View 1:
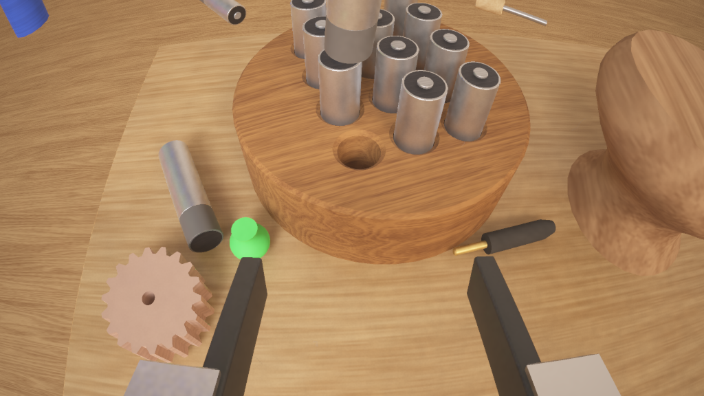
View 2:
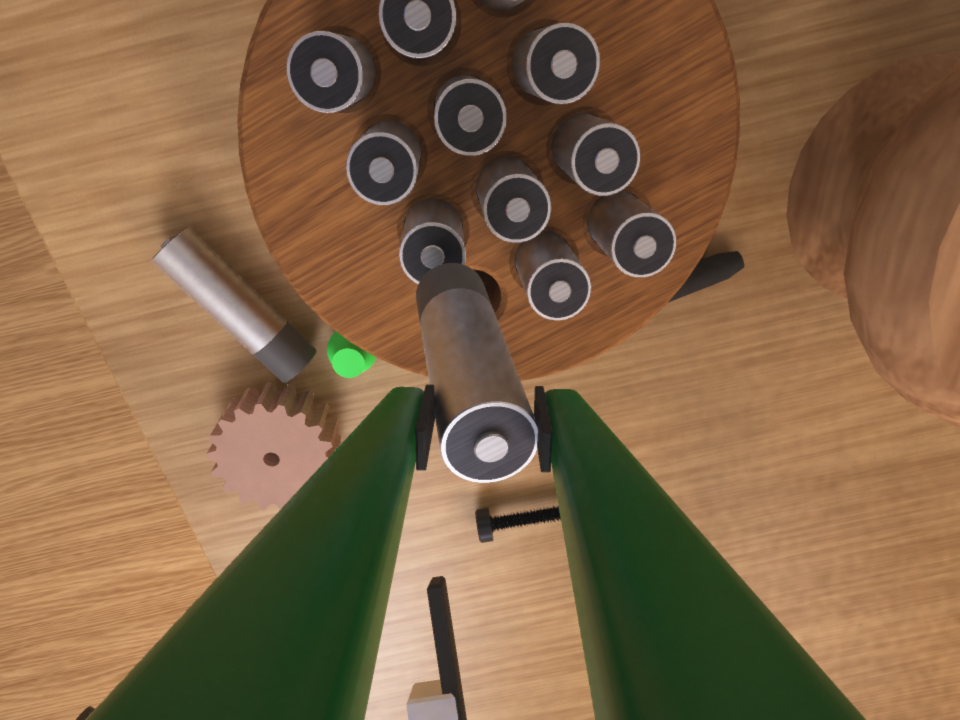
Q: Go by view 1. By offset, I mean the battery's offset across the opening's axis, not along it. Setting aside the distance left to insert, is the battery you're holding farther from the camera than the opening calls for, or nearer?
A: Farther
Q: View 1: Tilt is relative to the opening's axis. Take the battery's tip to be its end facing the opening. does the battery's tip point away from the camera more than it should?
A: yes
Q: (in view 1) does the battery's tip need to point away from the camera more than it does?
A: no
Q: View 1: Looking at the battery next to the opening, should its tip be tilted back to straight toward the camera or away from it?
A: Its tip should be tilted back toward the camera.
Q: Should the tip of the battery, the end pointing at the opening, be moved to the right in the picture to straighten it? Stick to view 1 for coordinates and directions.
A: Yes
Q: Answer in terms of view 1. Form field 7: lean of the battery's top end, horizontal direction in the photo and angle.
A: Right, 5°
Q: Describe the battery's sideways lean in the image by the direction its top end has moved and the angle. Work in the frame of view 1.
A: Right, 5°
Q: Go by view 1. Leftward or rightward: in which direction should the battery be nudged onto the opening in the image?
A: Rightward
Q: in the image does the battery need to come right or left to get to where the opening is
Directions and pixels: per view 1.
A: right
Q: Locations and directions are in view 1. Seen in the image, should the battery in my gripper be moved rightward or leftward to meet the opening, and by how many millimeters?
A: Rightward, 5.7 mm
